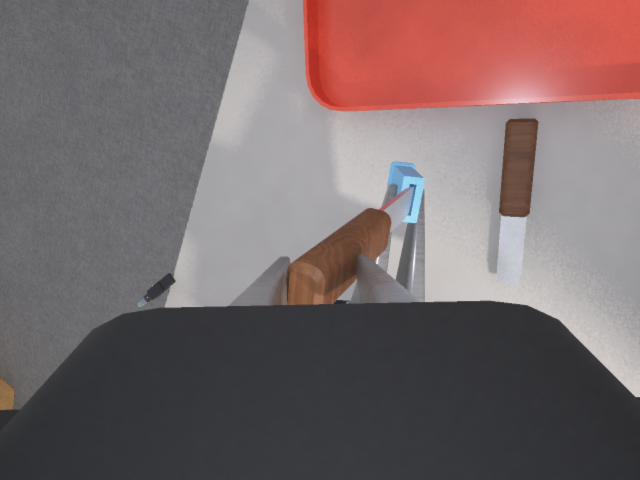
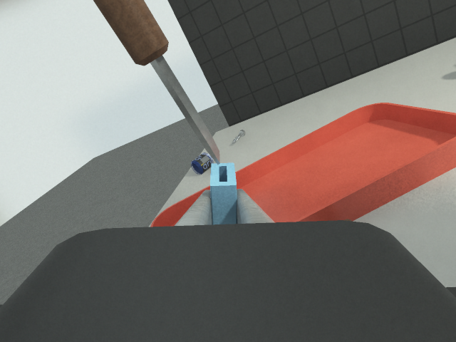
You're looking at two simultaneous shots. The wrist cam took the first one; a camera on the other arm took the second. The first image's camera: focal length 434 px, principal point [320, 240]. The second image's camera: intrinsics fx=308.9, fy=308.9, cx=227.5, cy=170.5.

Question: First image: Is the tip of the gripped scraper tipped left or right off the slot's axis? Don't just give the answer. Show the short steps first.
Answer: Tip at [410, 199]
50 mm back along its center line: [369, 234]
If it were straight, that would be at [438, 237]
The difference has a component of 66.1 px left
At about 2.84 px/mm, that's 66.1 / 2.84 = 23.3 mm
Its rear end leans asin(23.3 / 50) = 28° that way, so its tip points right
Answer: right
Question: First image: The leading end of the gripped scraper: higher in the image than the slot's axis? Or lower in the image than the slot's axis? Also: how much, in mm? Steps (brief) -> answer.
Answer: Tip at [410, 199], slot at [410, 200]
Gap along the axis ≈ 6.2 mm
Pushed straight in, it lands at [407, 196]
Its miss has a component of 4.0 px up in the image
Scale that way ≈ 2.08 px/mm
Offset = 4.0 / 2.08 = 1.9 mm
Answer: higher, 1.9 mm
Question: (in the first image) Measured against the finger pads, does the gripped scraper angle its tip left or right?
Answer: right
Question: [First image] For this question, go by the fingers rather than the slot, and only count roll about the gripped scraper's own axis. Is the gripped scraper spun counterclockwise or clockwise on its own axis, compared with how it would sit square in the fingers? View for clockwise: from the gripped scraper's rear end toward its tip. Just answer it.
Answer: clockwise
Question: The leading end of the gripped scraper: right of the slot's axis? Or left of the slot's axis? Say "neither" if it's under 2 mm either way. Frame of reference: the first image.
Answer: neither
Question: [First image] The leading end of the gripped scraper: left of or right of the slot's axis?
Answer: left
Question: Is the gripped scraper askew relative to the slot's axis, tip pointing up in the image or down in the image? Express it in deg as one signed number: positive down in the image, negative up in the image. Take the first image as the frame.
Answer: -1
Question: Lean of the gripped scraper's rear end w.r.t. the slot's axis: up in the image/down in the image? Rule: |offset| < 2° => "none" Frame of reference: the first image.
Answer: none
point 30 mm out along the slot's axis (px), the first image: [424, 219]
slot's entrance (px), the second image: [223, 173]
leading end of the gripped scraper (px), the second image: [218, 157]
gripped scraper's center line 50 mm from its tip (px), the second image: [144, 39]
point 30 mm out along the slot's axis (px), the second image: [220, 98]
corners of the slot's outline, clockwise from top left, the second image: [219, 166], [226, 166], [227, 181], [219, 181]
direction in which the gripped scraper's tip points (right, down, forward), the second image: [0.48, 0.76, 0.43]
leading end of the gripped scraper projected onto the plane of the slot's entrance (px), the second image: [219, 171]
